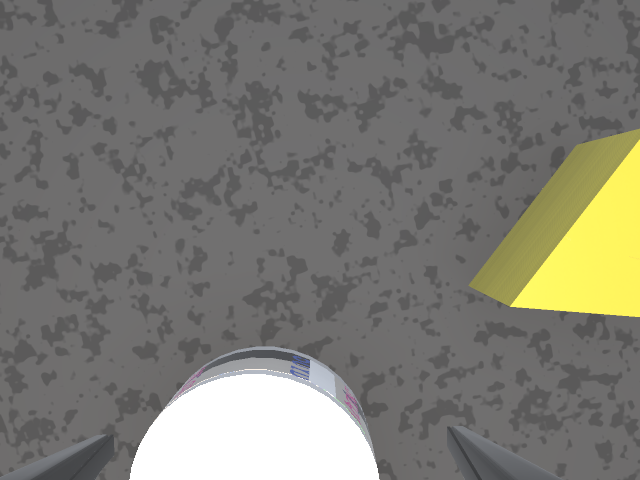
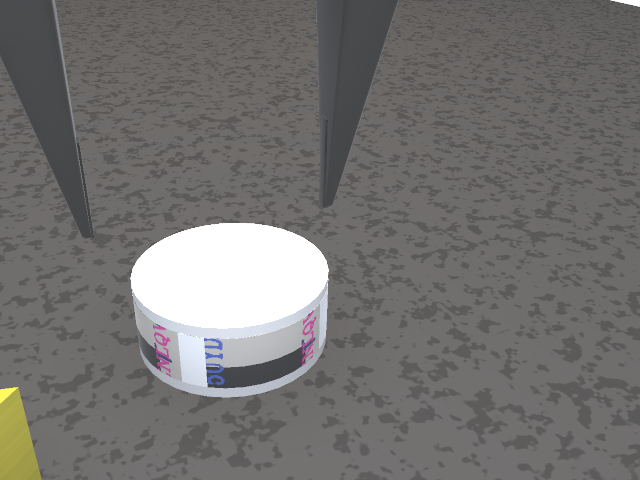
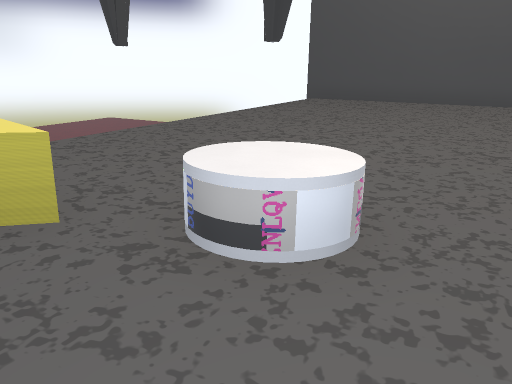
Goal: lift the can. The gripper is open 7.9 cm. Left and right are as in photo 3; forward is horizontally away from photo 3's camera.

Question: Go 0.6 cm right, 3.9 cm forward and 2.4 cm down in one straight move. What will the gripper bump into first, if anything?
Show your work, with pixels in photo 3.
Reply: Path of the gripper's tip: [185, 44] to [212, 100]
Height above the table: 8.3 cm to 5.9 cm
Nothing is in the way.
Answer: Nothing
